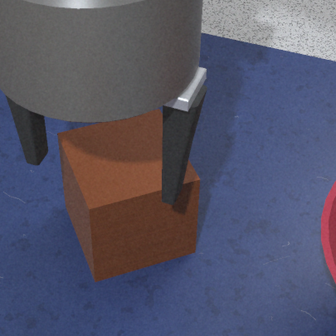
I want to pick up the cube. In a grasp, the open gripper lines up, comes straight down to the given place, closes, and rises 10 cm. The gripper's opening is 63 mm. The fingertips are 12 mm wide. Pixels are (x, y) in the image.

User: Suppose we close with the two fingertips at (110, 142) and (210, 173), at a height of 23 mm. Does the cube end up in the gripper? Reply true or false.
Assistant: false
